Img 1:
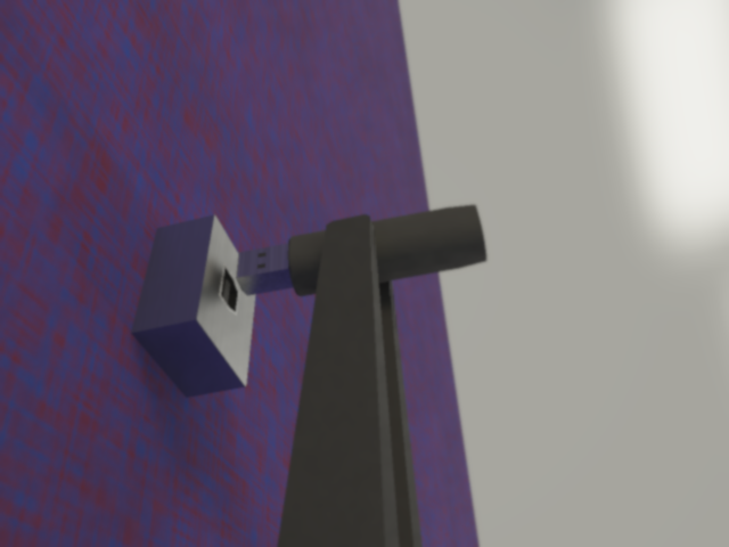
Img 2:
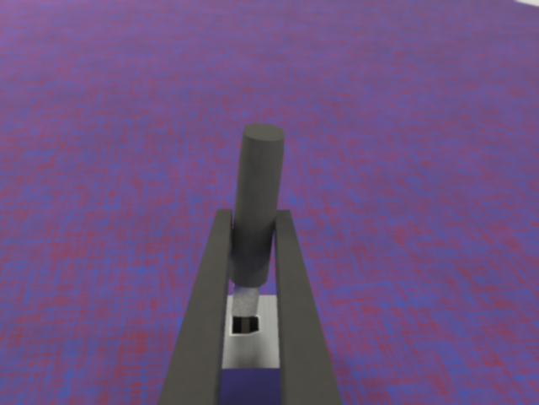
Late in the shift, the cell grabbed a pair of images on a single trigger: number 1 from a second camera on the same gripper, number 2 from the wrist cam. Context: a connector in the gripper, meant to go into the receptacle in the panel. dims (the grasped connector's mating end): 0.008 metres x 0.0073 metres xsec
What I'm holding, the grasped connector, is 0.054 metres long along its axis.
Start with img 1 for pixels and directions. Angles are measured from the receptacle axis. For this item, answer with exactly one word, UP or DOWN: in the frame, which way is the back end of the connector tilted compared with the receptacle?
DOWN
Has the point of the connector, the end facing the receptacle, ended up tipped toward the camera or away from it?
Toward the camera
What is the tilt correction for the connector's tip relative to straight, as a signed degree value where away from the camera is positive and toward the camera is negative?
+5°
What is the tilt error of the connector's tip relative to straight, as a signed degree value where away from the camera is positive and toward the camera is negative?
-5°
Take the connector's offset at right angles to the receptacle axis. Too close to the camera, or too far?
Too far.
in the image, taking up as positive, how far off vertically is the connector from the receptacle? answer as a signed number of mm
+2.8 mm
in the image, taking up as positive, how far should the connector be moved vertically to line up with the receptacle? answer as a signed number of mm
-2.8 mm
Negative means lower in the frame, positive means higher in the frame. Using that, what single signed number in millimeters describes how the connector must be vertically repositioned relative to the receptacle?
-2.8 mm
